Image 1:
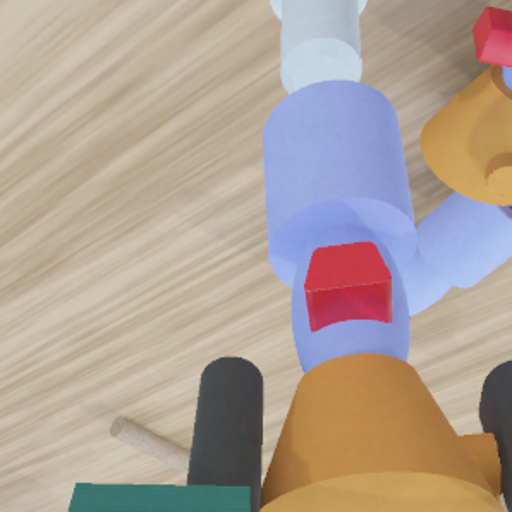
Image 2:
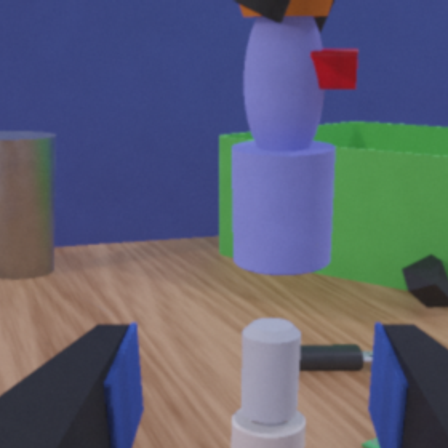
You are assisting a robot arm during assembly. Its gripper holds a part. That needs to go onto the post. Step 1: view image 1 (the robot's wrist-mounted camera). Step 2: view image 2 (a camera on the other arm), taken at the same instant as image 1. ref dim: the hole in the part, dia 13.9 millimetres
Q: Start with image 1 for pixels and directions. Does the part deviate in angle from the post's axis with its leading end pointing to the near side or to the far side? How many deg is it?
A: 1° to the near side
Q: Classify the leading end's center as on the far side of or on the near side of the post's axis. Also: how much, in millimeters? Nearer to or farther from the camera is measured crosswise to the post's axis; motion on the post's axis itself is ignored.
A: 1.9 mm to the near side
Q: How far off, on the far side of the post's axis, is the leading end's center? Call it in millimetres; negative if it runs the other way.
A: -1.9
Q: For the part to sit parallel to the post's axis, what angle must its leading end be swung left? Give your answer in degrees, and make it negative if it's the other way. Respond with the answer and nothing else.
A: -3
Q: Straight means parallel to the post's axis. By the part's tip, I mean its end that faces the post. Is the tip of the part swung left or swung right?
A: It's swung left.
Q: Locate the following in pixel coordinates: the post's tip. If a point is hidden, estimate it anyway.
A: (321, 80)
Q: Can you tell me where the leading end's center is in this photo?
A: (329, 134)
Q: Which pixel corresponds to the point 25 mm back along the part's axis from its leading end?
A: (342, 255)
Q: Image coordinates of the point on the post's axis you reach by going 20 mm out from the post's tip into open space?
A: (323, 164)
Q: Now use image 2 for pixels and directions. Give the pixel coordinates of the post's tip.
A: (272, 324)
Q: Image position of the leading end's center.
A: (281, 260)
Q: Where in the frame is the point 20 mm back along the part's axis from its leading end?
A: (283, 167)
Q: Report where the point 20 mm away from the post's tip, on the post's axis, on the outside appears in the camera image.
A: (274, 239)
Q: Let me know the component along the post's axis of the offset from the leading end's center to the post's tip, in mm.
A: 15.6
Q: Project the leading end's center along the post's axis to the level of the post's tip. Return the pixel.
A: (279, 326)
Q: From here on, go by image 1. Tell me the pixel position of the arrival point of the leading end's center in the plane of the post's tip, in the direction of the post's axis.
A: (327, 70)
